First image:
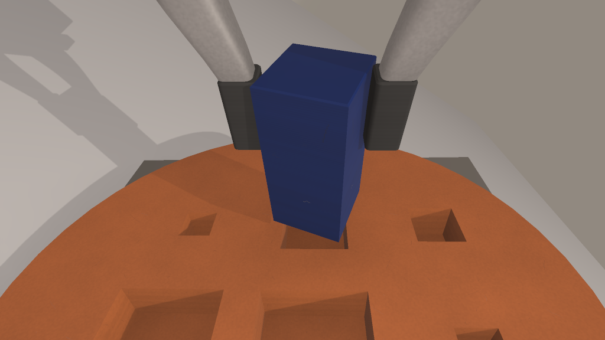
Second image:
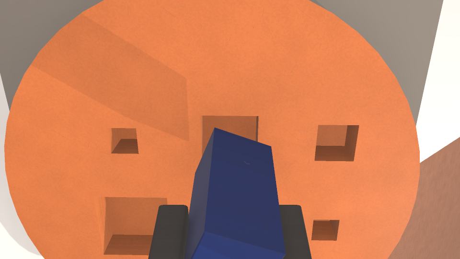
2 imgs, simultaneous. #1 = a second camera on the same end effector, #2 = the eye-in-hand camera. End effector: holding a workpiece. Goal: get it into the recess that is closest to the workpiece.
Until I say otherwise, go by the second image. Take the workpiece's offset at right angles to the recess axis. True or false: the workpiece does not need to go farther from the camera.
True

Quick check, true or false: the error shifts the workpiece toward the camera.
False

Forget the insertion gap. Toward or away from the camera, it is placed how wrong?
Too far away from the camera

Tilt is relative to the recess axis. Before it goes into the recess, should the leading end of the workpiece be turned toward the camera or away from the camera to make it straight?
away

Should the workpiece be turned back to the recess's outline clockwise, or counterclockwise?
counterclockwise

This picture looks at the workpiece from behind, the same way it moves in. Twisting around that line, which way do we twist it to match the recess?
Counterclockwise.

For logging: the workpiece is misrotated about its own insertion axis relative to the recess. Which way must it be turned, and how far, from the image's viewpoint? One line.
counterclockwise 21 degrees

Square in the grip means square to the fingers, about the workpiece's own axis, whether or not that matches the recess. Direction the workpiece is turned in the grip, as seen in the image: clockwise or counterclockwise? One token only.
clockwise

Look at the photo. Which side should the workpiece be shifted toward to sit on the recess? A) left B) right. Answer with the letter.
A

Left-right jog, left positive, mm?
1.6 mm
